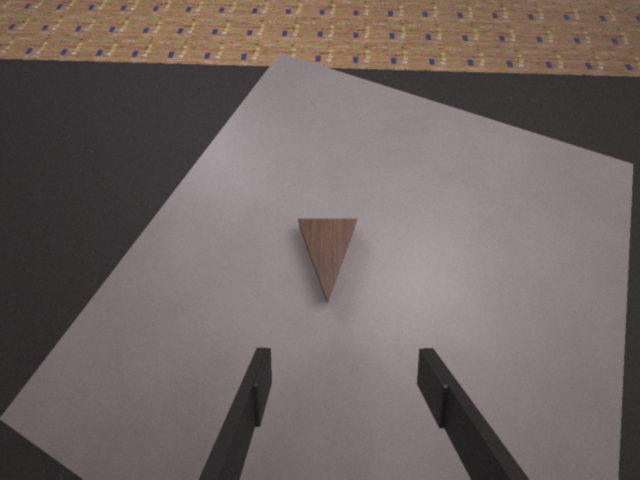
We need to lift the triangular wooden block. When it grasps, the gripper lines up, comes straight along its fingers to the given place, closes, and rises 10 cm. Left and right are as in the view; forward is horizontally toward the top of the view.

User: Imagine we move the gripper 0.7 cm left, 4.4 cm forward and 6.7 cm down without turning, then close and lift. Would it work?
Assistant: Yes
